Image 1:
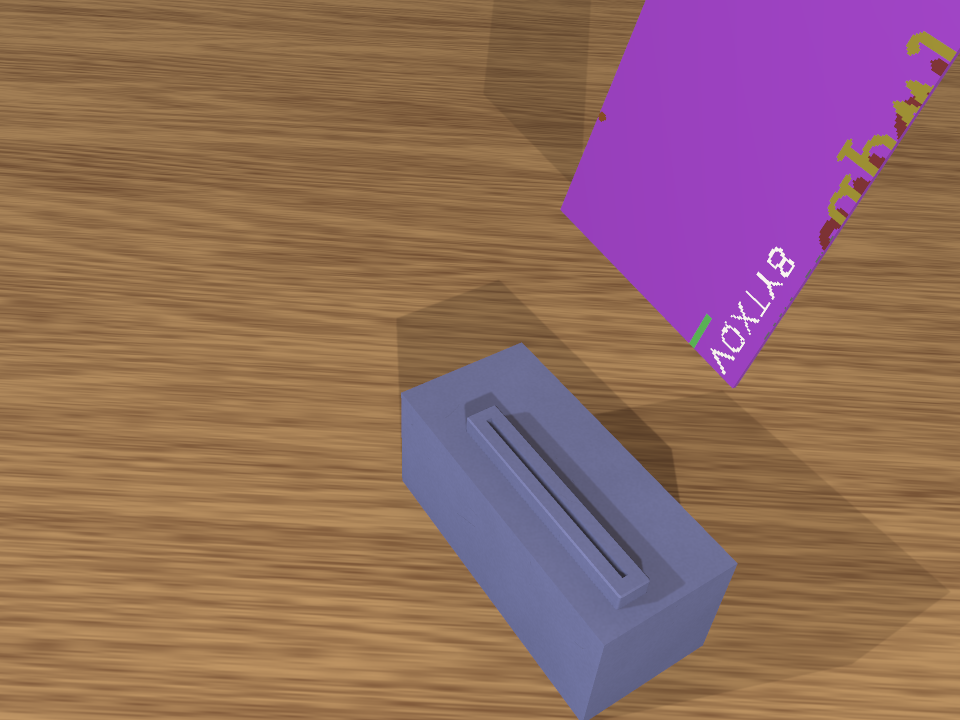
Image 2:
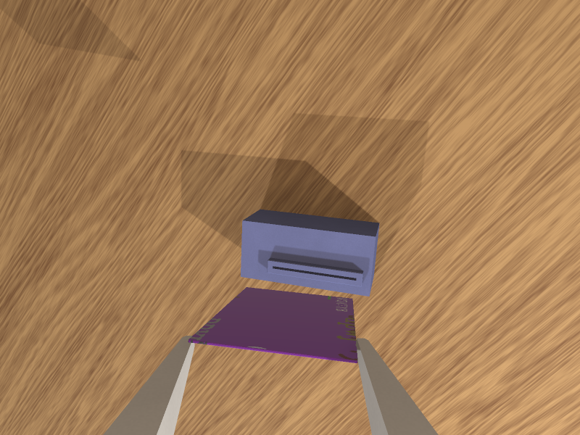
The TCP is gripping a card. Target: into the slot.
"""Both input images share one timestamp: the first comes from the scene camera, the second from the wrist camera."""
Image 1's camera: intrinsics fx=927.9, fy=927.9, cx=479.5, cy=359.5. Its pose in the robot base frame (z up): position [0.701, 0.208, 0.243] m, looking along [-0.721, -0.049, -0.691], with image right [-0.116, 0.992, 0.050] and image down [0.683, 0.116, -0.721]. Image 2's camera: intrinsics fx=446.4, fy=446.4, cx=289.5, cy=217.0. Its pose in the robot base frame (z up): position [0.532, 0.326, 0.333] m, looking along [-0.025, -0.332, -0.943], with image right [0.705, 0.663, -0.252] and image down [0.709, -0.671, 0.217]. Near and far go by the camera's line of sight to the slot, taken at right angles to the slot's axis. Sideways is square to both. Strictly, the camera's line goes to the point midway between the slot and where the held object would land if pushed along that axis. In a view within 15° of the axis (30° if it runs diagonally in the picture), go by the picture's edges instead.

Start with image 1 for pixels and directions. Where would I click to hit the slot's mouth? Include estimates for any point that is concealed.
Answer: (552, 492)

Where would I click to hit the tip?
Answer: (641, 292)

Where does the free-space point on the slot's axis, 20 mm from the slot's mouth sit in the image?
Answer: (561, 436)

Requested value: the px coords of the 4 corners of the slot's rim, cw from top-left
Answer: (487, 422), (492, 419), (626, 572), (620, 575)

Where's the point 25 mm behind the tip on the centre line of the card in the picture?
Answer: (695, 188)

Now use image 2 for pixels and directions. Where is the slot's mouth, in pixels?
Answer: (313, 273)

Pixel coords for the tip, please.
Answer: (298, 293)

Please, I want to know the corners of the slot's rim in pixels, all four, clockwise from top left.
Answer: (273, 266), (355, 278), (355, 280), (273, 268)

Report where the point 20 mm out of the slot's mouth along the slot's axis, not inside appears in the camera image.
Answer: (306, 284)

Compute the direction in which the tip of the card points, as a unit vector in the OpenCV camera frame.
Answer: [0.12, -0.04, 0.99]

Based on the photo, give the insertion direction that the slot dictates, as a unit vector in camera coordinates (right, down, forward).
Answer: [0.25, -0.22, 0.94]

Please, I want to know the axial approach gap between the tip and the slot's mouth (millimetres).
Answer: 60.0 mm

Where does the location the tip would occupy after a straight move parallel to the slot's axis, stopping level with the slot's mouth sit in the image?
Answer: (321, 257)

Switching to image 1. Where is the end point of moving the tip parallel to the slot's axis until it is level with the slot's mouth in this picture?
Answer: (598, 484)

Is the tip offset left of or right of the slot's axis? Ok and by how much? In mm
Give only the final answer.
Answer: Right, 10.6 mm

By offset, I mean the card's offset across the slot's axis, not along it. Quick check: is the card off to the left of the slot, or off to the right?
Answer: It's off to the right.

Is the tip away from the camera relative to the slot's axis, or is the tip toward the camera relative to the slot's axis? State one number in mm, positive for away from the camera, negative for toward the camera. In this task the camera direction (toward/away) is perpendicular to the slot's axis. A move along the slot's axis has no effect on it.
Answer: 5.2

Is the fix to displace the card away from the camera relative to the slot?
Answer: No

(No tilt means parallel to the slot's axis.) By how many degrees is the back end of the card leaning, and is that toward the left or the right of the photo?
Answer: 12°, toward the right.

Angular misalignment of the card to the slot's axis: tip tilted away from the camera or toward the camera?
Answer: Toward

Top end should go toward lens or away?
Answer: toward

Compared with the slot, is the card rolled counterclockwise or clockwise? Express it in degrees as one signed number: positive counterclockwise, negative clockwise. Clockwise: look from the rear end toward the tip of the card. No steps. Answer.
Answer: 1

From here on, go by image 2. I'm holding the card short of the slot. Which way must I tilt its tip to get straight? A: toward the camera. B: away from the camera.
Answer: A

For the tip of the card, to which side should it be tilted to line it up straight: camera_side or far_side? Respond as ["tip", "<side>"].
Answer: ["tip", "camera_side"]
